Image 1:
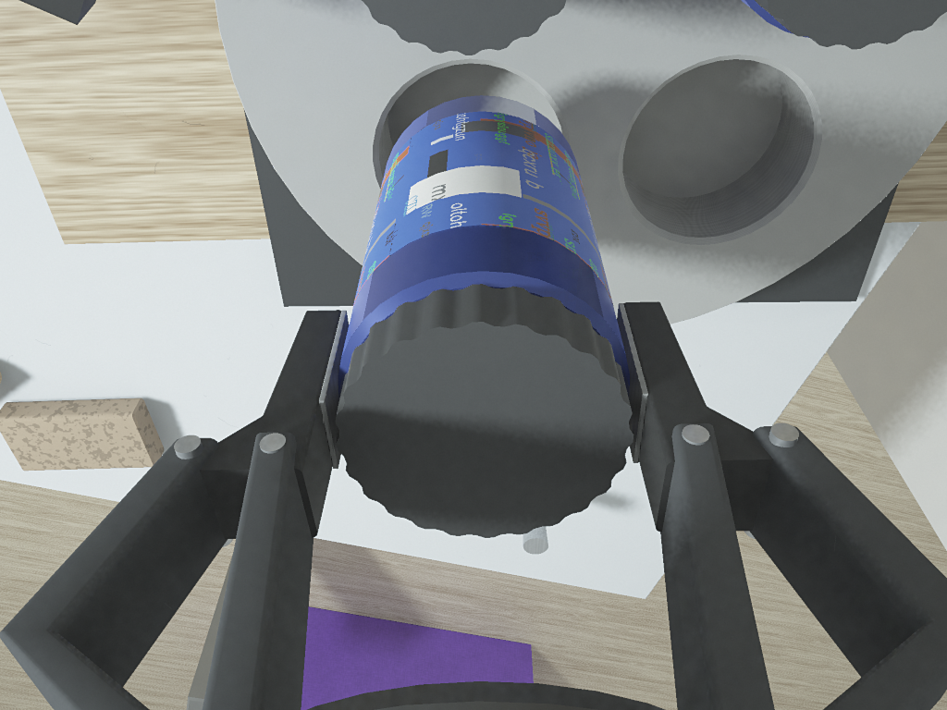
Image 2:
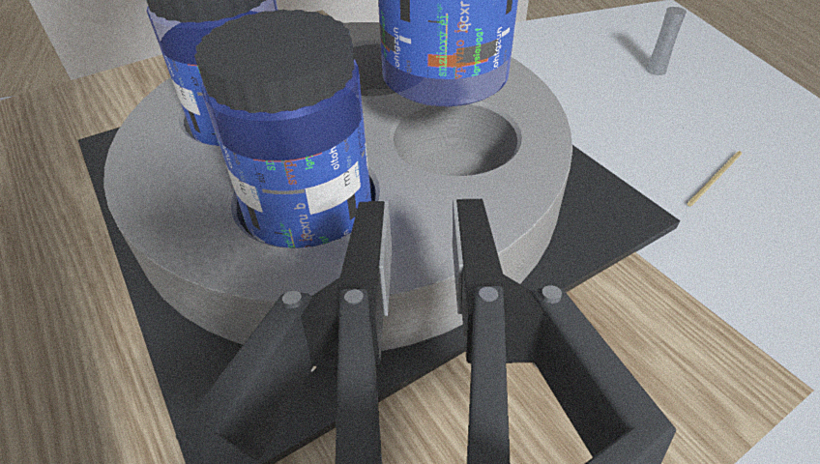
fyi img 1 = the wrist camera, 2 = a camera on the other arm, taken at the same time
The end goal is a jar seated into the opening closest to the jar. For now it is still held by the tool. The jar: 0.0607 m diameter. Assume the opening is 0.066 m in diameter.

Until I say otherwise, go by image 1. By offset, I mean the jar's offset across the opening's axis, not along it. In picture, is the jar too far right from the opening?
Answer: Yes
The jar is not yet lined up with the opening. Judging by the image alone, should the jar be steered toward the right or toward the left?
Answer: Toward the left
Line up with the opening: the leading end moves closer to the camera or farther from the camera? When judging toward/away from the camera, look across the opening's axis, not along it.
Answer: Farther
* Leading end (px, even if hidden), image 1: [481, 190]
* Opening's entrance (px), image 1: [471, 160]
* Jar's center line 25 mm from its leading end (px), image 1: [481, 228]
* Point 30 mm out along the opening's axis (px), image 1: [471, 198]
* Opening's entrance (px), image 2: [455, 133]
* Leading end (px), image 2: [445, 74]
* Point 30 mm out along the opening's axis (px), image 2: [457, 83]
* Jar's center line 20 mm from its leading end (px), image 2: [446, 34]
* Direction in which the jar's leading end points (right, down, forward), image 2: [0.02, 0.70, 0.72]
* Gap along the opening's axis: 35 mm
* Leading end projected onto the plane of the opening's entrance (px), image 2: [443, 133]
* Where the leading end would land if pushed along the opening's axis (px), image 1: [481, 146]
